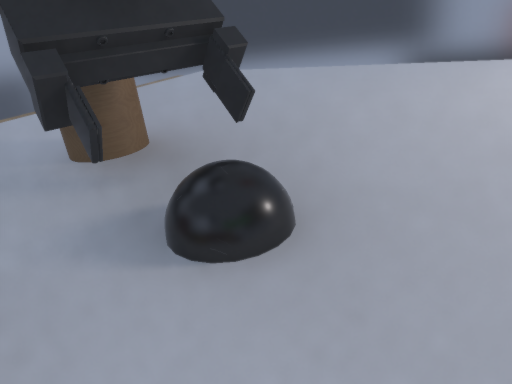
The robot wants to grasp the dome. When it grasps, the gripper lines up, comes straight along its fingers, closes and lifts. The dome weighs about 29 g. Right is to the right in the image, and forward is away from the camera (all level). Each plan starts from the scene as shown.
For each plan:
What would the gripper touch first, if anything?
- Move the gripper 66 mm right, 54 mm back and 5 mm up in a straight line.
Nothing
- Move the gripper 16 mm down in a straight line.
Nothing
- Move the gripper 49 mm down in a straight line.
The table
